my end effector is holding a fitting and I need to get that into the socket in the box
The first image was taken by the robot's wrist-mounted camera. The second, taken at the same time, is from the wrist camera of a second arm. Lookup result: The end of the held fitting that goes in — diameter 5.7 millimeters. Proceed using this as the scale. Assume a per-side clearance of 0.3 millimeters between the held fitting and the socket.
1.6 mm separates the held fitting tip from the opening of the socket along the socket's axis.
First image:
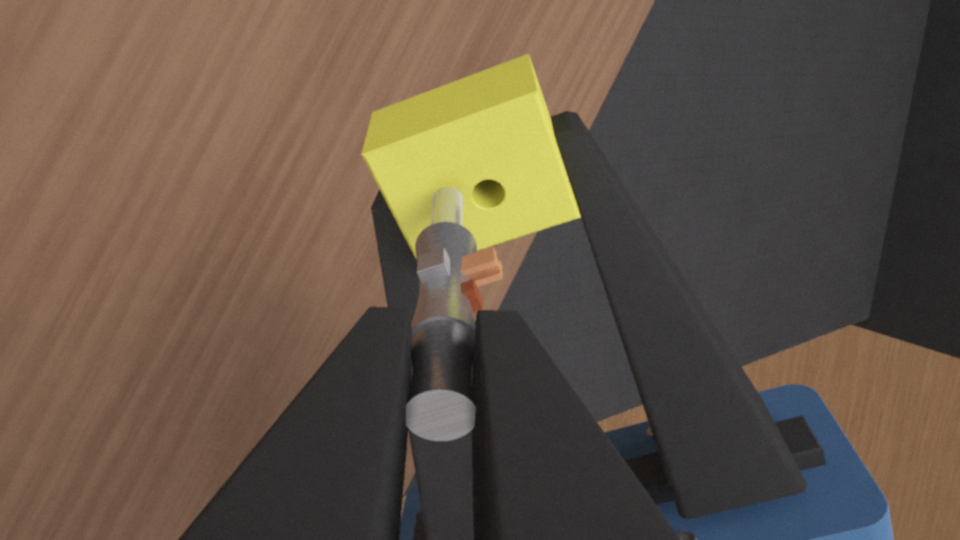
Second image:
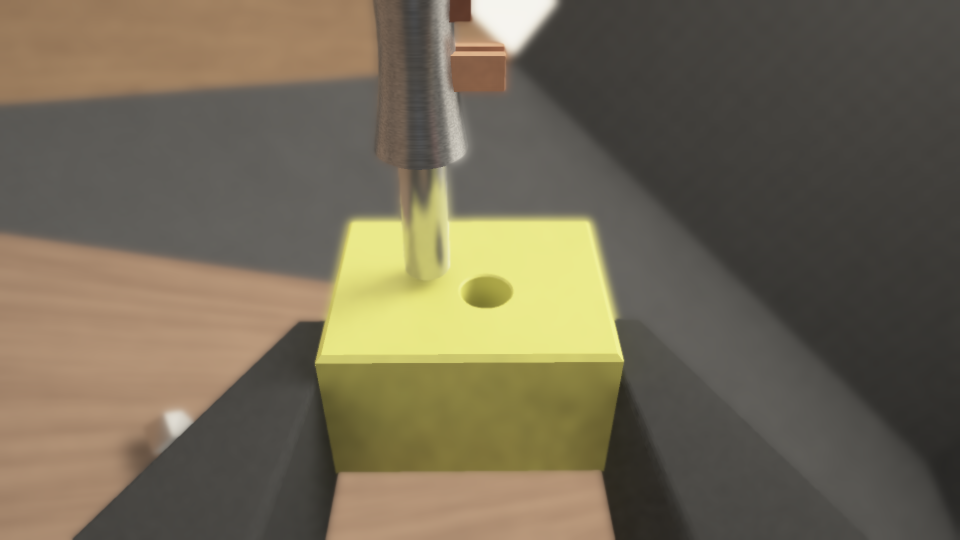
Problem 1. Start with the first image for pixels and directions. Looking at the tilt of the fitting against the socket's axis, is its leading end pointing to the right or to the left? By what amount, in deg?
0°
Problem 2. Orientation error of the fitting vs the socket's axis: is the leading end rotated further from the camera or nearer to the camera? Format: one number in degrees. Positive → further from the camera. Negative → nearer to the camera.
0
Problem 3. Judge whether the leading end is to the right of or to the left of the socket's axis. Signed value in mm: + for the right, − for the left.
-7.9
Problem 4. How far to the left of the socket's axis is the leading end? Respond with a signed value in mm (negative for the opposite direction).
+7.9
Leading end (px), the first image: x=447, y=198
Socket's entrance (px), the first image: x=488, y=194
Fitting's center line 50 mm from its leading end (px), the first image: x=441, y=386
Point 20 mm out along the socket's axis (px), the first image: x=492, y=252
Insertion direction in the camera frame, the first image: [-0.02, -0.58, 0.81]
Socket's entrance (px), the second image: x=485, y=290
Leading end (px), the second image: x=427, y=267
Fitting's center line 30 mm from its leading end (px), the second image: x=415, y=28
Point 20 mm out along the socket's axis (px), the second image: x=488, y=145
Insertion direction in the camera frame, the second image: [-0.01, 0.79, 0.61]
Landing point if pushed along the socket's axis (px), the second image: x=427, y=276
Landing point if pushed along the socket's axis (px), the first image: x=447, y=194
